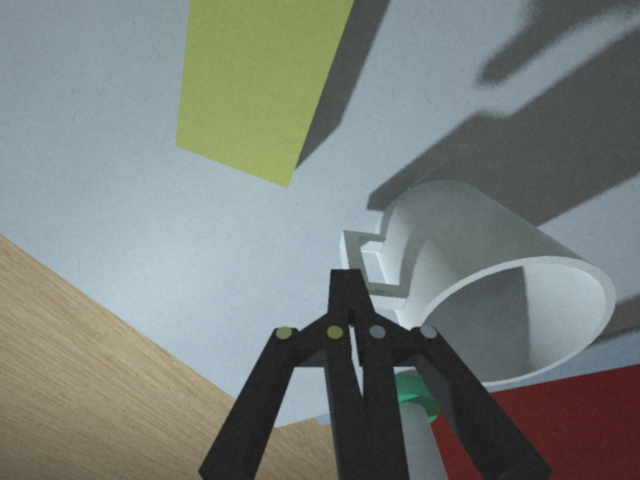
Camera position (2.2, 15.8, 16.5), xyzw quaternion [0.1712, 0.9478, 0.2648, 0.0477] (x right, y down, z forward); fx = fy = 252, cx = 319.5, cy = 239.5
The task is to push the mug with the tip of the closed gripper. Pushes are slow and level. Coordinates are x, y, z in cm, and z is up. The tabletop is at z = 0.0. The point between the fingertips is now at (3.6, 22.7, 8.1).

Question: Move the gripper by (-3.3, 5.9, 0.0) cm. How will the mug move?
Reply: It slides, and turns counterclockwise by about 30° (seen from above).

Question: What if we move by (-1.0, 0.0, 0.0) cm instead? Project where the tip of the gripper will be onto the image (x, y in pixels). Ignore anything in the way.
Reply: (366, 270)

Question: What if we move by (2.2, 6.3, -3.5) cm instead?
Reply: (338, 320)
